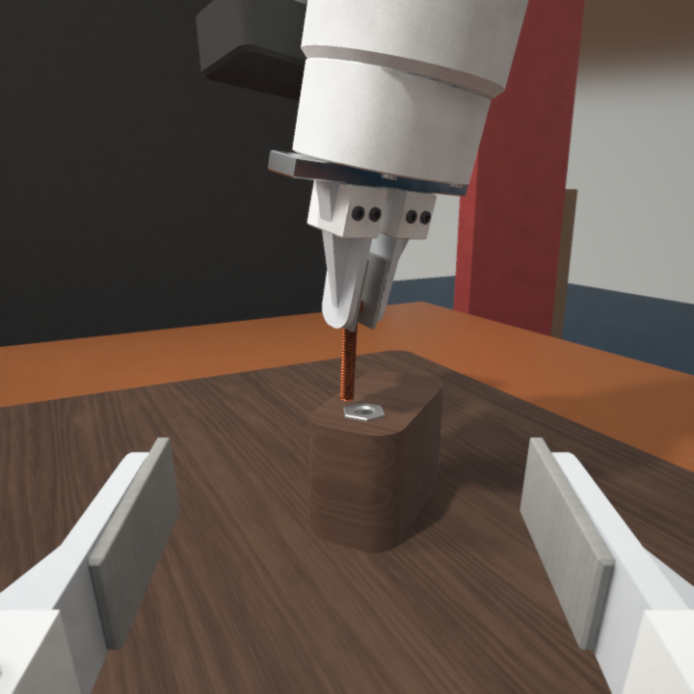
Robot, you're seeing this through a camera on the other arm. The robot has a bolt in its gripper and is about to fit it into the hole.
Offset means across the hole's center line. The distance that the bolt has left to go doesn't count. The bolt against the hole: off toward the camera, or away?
away
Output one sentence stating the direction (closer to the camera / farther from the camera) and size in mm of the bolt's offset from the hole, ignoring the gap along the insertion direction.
The bolt is 4 mm farther from the camera.
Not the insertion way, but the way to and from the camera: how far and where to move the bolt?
4 mm closer to the camera
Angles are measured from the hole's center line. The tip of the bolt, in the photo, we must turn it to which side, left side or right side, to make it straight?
right
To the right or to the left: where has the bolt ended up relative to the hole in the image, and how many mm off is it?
To the left, 7 mm
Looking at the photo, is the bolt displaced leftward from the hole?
Yes
